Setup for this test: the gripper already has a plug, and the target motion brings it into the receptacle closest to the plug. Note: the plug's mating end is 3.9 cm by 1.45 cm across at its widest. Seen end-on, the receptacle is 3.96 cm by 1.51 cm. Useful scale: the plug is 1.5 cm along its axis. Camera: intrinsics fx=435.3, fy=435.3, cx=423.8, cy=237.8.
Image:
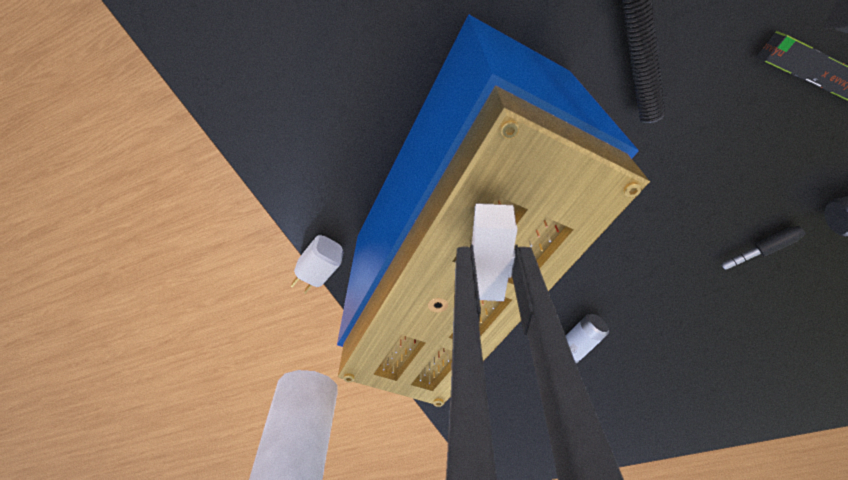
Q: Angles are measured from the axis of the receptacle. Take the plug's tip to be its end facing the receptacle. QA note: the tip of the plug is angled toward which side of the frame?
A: Right
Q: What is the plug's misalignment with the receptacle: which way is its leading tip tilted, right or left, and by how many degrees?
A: Right, 5.1 degrees
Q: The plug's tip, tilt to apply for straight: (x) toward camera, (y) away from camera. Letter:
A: y
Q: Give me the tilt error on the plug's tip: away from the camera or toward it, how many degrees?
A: Toward the camera, 2.9°
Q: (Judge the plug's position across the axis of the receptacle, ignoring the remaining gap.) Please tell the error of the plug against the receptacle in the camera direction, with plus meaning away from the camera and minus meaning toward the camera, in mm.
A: -3.4 mm
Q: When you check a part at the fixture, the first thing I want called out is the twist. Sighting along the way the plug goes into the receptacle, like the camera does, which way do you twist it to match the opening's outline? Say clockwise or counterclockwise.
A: clockwise
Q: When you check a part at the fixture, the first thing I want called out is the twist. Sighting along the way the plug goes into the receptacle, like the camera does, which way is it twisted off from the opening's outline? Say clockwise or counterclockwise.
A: counterclockwise
